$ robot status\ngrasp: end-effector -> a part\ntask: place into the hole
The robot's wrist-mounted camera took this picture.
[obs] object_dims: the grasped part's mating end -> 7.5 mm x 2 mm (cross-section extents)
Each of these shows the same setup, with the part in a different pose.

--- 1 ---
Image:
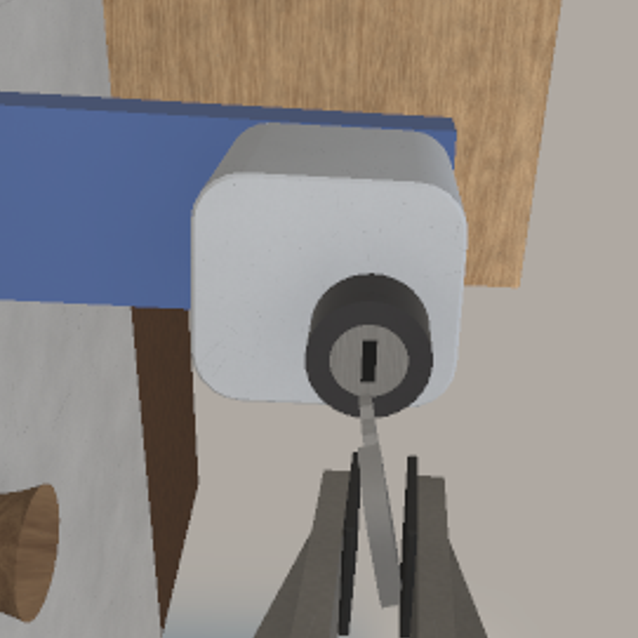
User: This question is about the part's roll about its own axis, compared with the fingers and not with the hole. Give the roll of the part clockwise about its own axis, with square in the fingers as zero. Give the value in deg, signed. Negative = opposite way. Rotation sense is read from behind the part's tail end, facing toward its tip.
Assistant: -12
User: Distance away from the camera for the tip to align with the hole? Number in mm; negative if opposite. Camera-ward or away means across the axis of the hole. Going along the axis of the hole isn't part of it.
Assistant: -3.8
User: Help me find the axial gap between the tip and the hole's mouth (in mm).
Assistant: 7.1

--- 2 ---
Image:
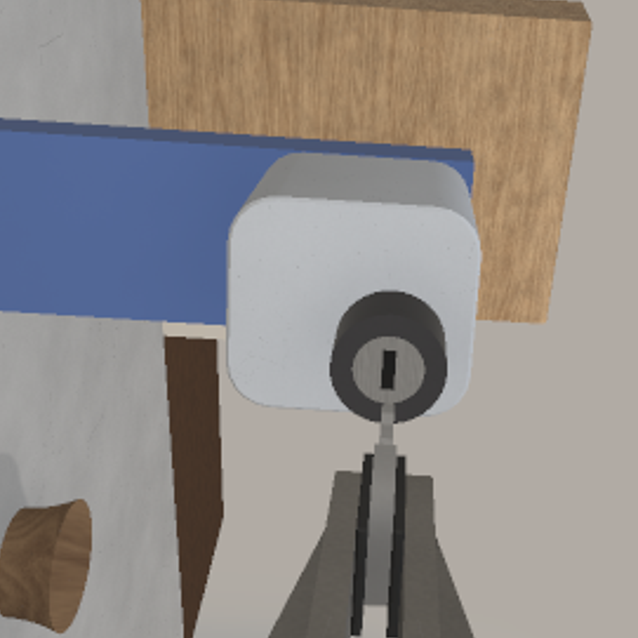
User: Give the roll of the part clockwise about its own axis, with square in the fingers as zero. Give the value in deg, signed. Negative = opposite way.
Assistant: 0
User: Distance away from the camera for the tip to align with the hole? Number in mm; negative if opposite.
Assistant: +1.6
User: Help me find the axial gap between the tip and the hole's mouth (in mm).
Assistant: 20.3

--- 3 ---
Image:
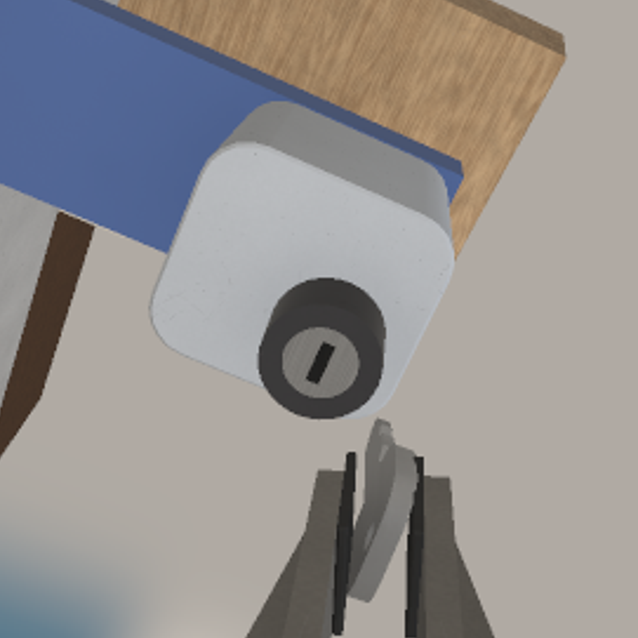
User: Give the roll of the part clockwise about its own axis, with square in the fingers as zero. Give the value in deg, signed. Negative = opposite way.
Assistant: +19
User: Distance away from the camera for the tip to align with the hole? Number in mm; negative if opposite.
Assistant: -5.0
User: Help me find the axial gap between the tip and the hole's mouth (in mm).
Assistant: 10.4
